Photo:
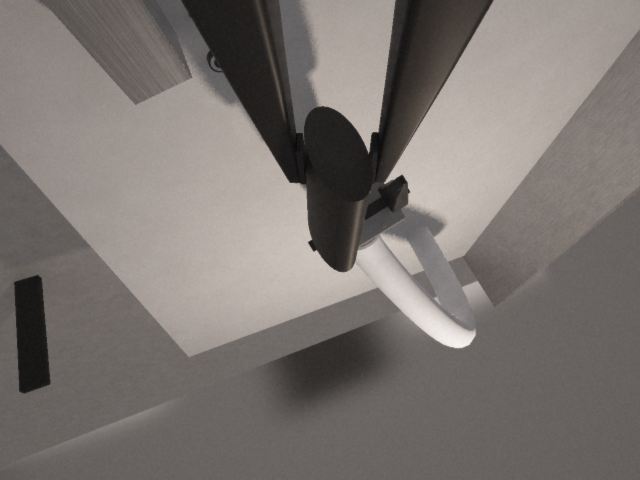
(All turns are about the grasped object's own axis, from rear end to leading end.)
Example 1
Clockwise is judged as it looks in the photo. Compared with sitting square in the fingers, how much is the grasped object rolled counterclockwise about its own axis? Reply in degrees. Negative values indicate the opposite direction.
19

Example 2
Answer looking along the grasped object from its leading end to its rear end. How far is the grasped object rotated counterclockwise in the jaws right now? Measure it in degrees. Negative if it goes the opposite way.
-19
